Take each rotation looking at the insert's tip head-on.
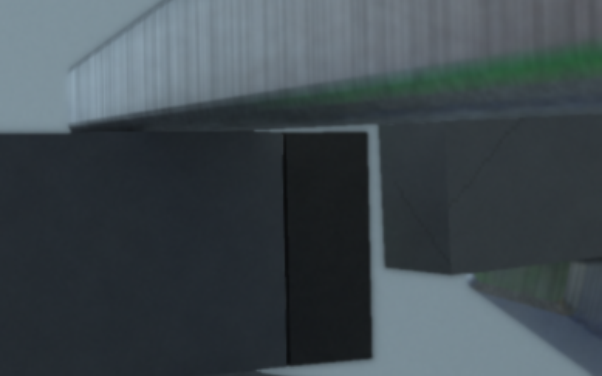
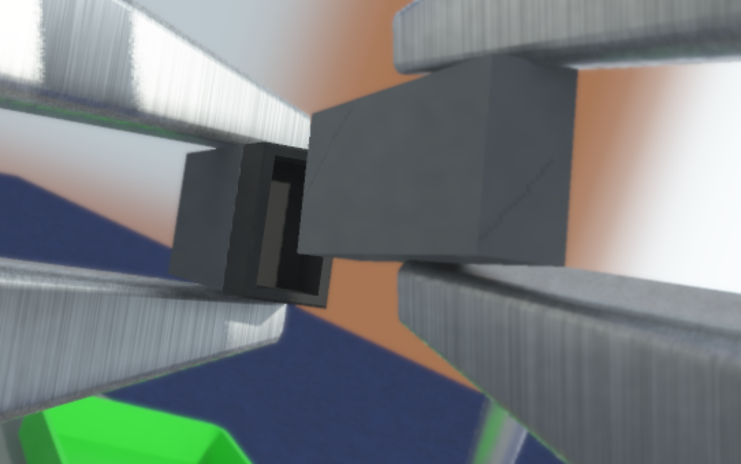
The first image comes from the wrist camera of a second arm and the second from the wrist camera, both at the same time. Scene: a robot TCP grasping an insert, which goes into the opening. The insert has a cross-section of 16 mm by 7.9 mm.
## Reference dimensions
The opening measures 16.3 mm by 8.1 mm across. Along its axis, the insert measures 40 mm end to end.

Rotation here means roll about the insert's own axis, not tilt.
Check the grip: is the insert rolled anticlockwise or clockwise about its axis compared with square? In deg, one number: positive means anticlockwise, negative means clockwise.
10
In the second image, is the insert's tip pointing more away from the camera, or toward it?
away
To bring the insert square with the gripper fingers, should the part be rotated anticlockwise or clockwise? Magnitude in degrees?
10° clockwise
